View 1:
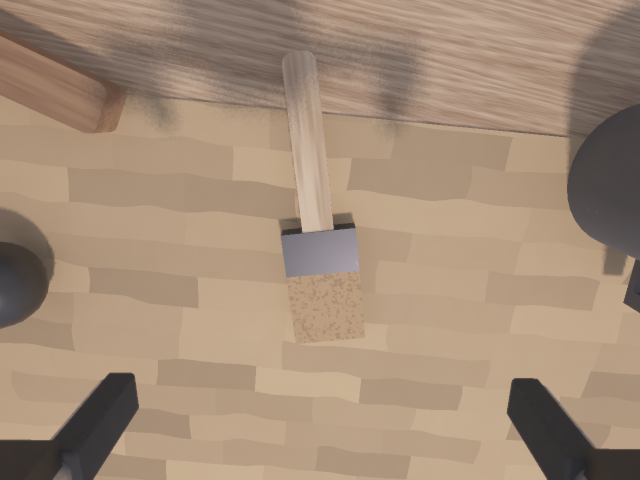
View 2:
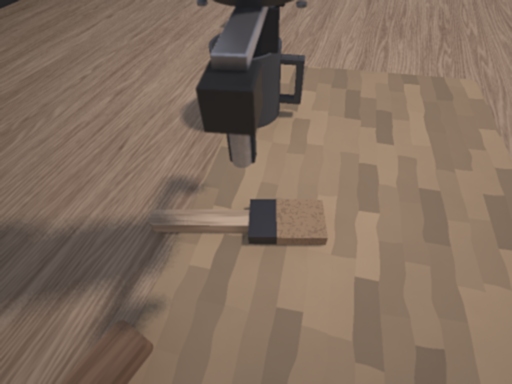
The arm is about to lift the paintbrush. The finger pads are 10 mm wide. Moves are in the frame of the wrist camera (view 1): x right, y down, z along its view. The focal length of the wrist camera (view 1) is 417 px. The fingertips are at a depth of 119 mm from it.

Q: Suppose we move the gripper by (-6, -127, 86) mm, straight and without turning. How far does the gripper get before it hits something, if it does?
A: All the way

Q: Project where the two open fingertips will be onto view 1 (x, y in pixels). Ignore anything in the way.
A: (201, 71) and (416, 72)

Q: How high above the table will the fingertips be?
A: 23 mm

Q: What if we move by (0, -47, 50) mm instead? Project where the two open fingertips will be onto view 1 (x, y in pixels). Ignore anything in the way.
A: (191, 230) and (452, 233)

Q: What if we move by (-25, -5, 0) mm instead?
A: (49, 371) and (418, 377)

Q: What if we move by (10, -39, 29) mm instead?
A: (200, 252) and (499, 256)
